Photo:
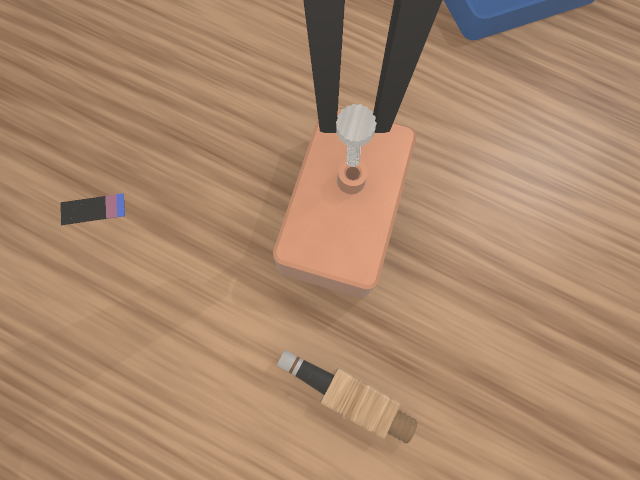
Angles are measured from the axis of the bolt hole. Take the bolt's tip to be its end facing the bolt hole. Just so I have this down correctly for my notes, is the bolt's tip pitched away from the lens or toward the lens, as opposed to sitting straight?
Away
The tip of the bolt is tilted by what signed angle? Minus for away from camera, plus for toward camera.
-7.9°
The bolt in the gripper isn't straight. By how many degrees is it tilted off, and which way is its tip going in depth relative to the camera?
7.9°, tip away from the camera
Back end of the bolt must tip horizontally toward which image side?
Right
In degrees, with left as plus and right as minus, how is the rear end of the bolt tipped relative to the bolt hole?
+2.2°
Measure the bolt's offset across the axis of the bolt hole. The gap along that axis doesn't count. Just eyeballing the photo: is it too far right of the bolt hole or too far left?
It's too far left.
